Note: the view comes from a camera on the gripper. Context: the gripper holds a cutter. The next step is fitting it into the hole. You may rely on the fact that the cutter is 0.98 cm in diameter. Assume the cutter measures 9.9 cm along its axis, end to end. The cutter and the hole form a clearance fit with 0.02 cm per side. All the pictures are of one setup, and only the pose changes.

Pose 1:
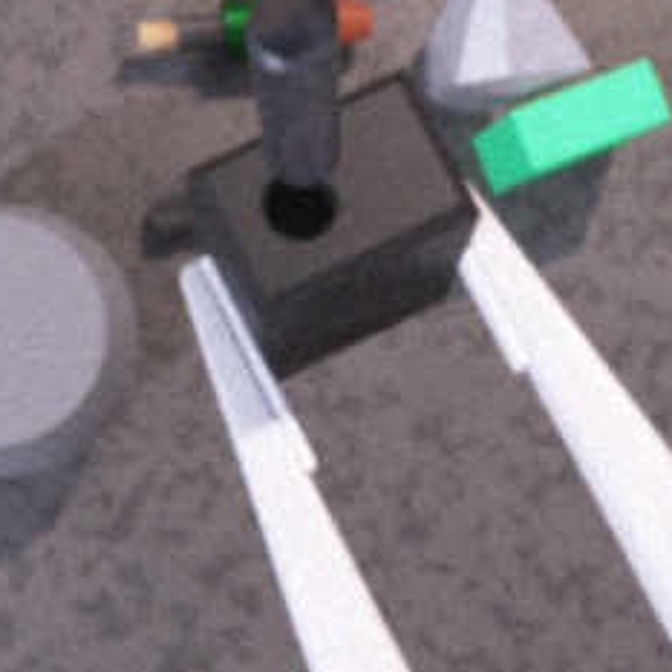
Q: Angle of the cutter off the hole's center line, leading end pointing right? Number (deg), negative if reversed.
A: +2

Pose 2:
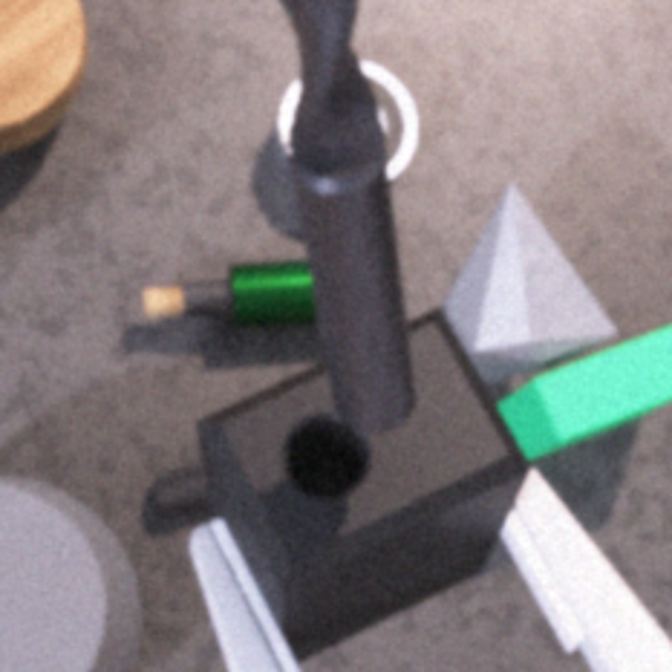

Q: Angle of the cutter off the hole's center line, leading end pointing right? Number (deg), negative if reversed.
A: +10

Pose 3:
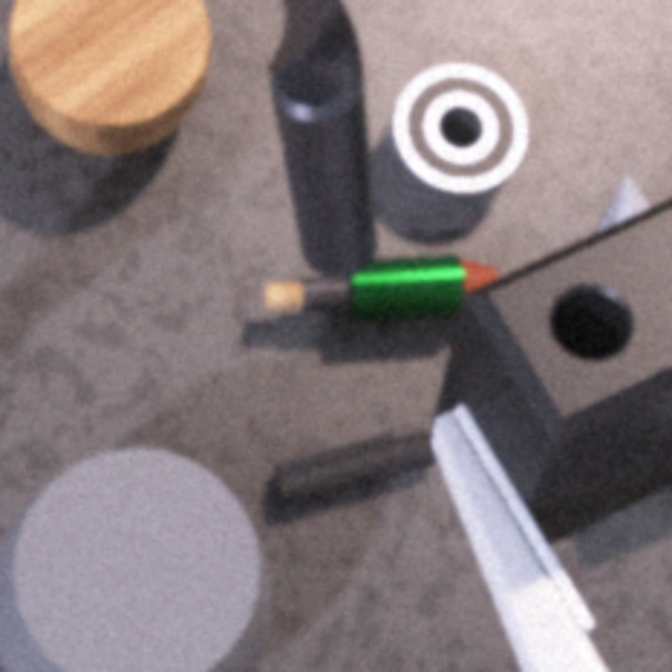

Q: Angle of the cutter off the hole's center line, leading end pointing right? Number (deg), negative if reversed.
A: +4

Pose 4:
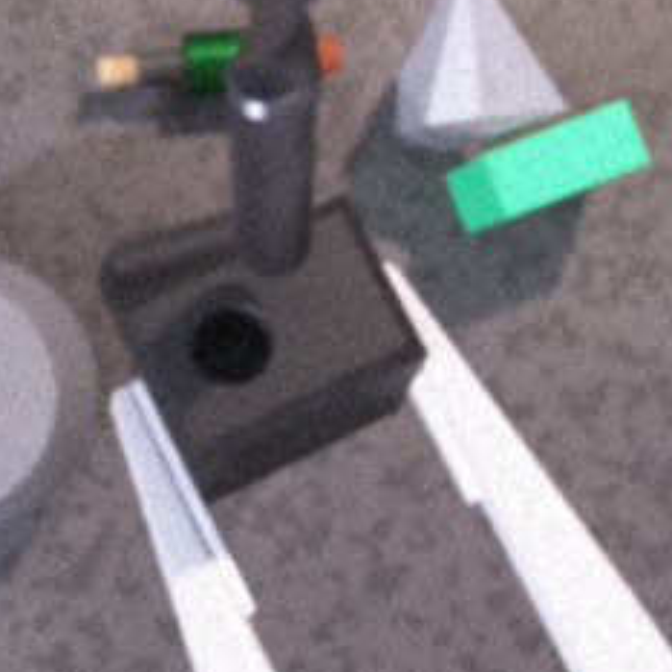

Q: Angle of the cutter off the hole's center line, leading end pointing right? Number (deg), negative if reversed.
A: 0
